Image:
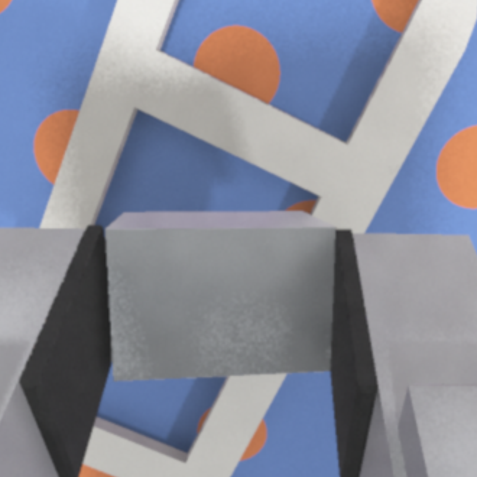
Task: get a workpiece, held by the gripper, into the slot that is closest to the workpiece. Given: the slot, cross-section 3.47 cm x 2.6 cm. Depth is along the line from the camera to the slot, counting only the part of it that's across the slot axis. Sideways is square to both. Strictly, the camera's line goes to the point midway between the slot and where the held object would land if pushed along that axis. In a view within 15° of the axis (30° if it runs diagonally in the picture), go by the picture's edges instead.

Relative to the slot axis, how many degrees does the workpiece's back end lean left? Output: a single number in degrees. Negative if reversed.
-5
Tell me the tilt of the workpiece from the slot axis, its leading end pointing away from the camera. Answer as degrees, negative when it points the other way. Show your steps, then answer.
Leading end at (216, 271)
20 mm back along its center line: (224, 301)
If it were straight, that would be at (197, 323)
The difference has a component of 28.8 px closer to the camera
At about 7.39 px/mm, that's 28.8 / 7.39 = 3.9 mm
Its back end leans asin(3.9 / 20) = 11° that way, so its leading end points farther from the camera
Answer: 11
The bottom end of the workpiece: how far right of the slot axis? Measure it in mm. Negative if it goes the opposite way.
5.8
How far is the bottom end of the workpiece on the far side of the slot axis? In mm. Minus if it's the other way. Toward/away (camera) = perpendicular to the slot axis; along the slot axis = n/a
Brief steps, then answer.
Leading end at (216, 271), slot at (200, 220)
Gap along the axis ≈ 13.4 mm
Pushed straight in, it lands at (224, 246)
Its miss has a component of 13.4 px farther from the camera
Scale that way ≈ 5.39 px/mm
Offset = 13.4 / 5.39 = 2.5 mm
Answer: 2.5
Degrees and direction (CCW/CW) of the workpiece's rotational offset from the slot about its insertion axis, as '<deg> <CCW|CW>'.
24 CCW
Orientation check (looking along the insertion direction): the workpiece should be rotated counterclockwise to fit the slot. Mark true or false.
False
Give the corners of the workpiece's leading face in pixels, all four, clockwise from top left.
(124, 212), (302, 211), (300, 325), (129, 330)
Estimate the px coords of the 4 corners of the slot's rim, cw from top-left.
(134, 107), (321, 196), (258, 321), (83, 243)
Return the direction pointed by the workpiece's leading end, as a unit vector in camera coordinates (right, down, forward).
[-0.14, -0.21, 0.97]
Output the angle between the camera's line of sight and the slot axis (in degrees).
16°
